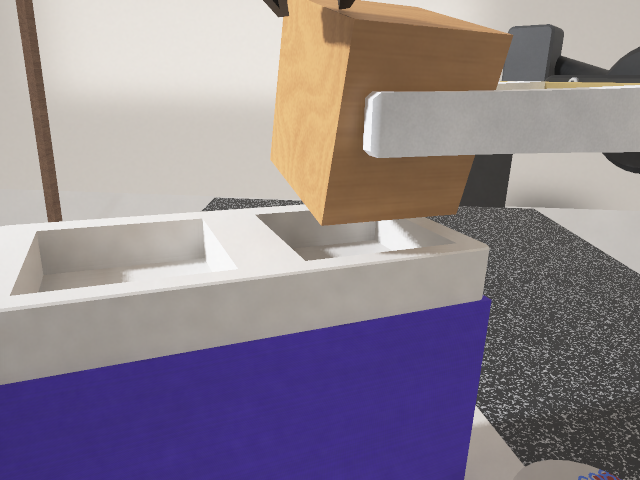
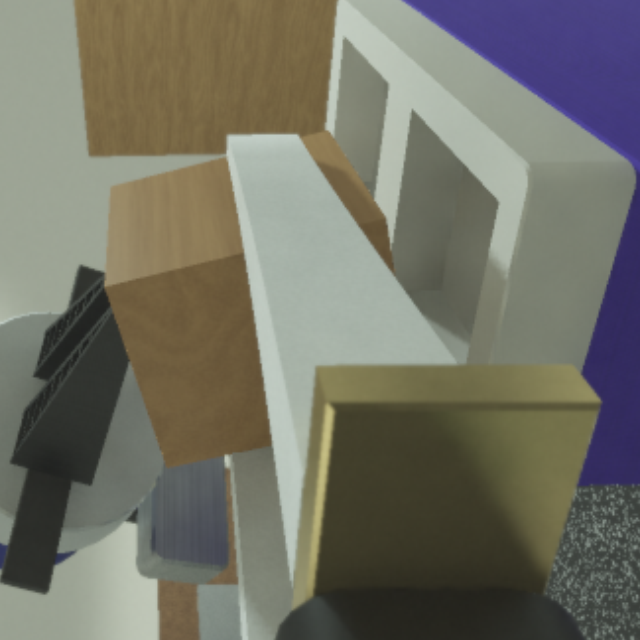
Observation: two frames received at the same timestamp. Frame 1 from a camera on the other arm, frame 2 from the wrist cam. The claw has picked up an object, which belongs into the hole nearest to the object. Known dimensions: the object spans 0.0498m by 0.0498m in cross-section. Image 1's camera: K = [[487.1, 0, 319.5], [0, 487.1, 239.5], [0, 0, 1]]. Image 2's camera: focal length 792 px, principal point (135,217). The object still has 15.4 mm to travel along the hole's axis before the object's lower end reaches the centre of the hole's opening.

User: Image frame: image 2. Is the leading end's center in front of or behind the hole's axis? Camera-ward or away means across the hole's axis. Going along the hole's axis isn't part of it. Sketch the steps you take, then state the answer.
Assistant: Image 2: leading end at (370,263), hole at (431,255)
Image 1: leading end at (358,185), hole at (348,227)
Let g be the gap along the axis, d the offset away from image 2's camera, and s the offset downward in image 2
s ≈ 1.6 mm
In image 2 it looks 13.5 mm out along the axis: 0.94 g + 0.34 d = 13.5
In image 1 it looks 15.1 mm out along the axis: 0.96 g - 0.24 d - 0.15 s = 15.1
Solving: g = 15.3 mm, d = -2.6 mm
So: In front

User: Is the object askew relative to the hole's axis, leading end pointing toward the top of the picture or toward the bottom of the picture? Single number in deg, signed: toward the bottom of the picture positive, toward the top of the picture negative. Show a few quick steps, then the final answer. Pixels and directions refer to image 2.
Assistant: Leading end at (370,263)
50 mm back along its center line: (164,312)
If it were straight, that would be at (157,266)
The difference has a component of 46.4 px toward the bottom of the picture
At about 4.22 px/mm, that's 46.4 / 4.22 = 11.0 mm
Its rear end leans asin(11.0 / 50) = 13° that way, so its leading end points toward the top of the picture
So: -13

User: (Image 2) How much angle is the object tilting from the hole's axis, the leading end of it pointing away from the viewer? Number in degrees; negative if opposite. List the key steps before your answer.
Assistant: If it were straight, the object would be seen about 74° from end-on
It's seen about 81° from end-on
Its rear end leans 81 - 74 = 7° away from the viewer, so its leading end points toward the viewer
So: -7
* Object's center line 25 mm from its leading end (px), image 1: (371,116)
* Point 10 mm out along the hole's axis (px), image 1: (349,200)
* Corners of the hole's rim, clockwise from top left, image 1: (254,214), (376,205), (456,243), (305,261)
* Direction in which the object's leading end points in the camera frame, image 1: [-0.14, 0.85, 0.51]
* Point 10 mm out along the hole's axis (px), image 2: (389,256)
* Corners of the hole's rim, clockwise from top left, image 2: (411,107), (499,201), (453,422), (385,291)
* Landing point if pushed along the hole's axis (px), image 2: (435,262)
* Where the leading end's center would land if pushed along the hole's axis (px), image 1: (355,227)

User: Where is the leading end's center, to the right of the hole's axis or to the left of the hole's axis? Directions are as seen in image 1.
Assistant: Right
